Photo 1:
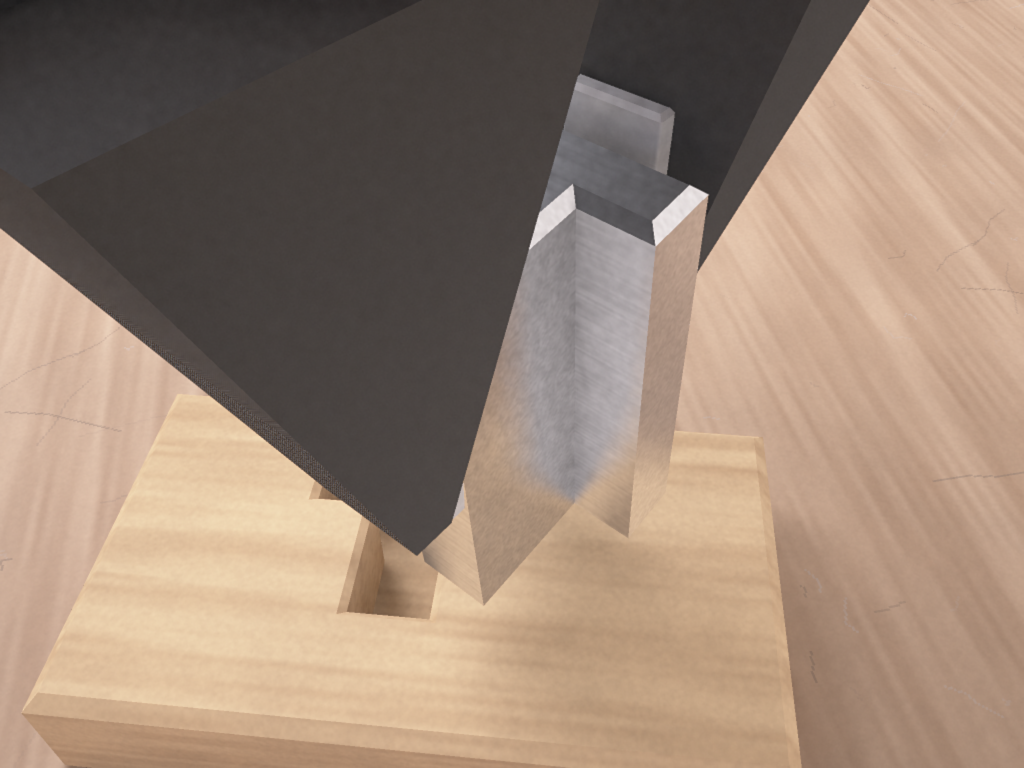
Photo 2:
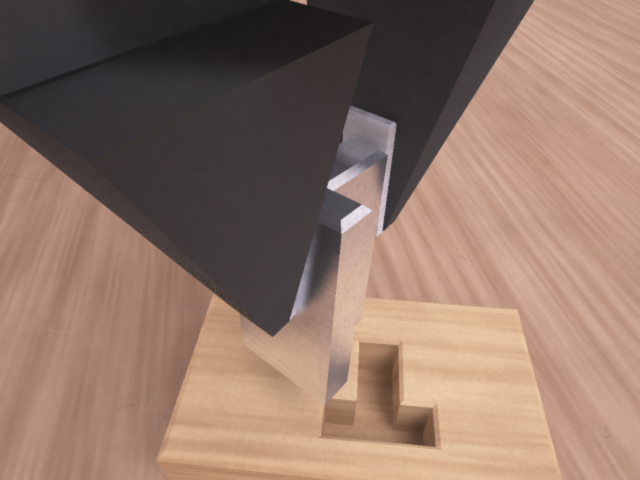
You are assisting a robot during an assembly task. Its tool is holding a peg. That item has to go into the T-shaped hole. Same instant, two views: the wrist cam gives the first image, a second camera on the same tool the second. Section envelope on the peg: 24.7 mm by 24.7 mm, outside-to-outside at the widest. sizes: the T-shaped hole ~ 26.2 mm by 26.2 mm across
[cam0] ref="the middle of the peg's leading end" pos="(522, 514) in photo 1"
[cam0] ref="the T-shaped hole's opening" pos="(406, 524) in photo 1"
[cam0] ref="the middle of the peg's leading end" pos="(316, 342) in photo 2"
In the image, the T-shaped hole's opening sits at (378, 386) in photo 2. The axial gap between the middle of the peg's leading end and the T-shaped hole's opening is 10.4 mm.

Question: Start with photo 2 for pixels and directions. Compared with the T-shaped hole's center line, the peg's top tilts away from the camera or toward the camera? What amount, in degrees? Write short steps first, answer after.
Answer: If it were straight, the peg would be seen about 33° from end-on
It's seen about 38° from end-on
Its top leans 38 - 33 = 5° away from the camera, so its tip points toward the camera
=> 5° away
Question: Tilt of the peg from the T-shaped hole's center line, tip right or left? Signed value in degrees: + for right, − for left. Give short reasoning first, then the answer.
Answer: Tip at (316, 342)
30 mm back along its center line: (322, 246)
If it were straight, that would be at (315, 255)
The difference has a component of 5.3 px right
At about 5.1 px/mm, that's 5.3 / 5.1 = 1.0 mm
Its top leans asin(1.0 / 30) = 2° that way, so its tip points left
=> -2
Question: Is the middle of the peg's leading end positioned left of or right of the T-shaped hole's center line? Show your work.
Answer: Tip at (316, 342), T-shaped hole at (378, 386)
Gap along the axis ≈ 10.4 mm
Pushed straight in, it lands at (316, 365)
Its miss has a component of 63.5 px left
Scale that way ≈ 3.98 px/mm
Offset = 63.5 / 3.98 = 16.0 mm
=> left
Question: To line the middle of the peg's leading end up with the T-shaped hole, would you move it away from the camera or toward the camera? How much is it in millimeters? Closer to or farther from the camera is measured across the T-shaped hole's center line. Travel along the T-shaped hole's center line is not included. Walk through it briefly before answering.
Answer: Photo 2: tip at (316, 342), T-shaped hole at (378, 386)
Photo 1: tip at (522, 514), T-shaped hole at (406, 524)
Let g be the gap along the axis, d the offset away from photo 2's camera, and s the offset to the right in photo 2
s ≈ -16.0 mm
In photo 2 it looks 6.5 mm out along the axis: 0.48 g + 0.87 d + 0.13 s = 6.5
In photo 1 it looks -1.0 mm out along the axis: 0.59 g - 0.77 d + 0.25 s = -1.0
Solving: g = 10.4 mm, d = 4.1 mm
=> 4.1 mm toward
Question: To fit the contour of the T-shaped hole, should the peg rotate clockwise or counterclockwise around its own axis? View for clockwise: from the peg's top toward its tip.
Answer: counterclockwise
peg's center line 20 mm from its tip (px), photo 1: (514, 414)
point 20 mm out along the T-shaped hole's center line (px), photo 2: (387, 341)
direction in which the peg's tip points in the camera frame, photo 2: [-0.05, 0.76, 0.64]
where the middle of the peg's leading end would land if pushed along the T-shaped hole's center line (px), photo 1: (521, 562)
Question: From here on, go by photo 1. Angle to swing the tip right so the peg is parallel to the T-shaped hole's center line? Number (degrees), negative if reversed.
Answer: -3
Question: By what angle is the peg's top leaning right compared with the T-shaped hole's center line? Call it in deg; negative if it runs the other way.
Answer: -3
